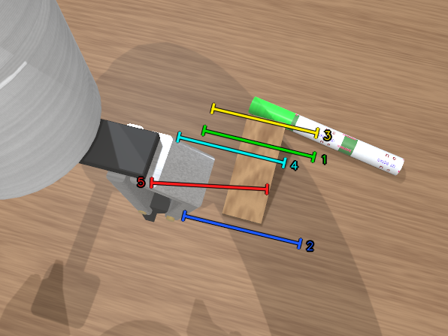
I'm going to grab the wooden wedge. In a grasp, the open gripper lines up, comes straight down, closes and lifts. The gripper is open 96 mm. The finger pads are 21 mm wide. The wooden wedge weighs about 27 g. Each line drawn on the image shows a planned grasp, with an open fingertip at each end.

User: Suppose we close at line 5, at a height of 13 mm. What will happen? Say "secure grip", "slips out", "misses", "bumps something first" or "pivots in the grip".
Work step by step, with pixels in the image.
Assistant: Open fingertips: (151, 182) and (267, 189)
Way in: a finger hits the wooden wedge at (272, 176).
Answer: bumps something first
